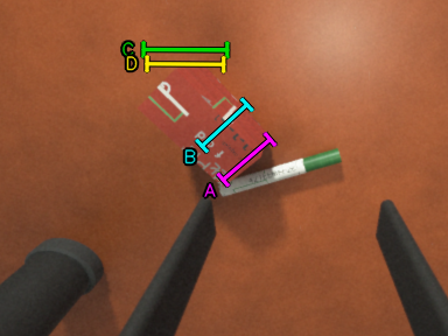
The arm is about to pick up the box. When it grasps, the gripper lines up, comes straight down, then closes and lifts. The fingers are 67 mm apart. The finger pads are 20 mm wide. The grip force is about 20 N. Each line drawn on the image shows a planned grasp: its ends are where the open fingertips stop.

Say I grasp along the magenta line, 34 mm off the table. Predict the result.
It's held firmly, and lifts cleanly.
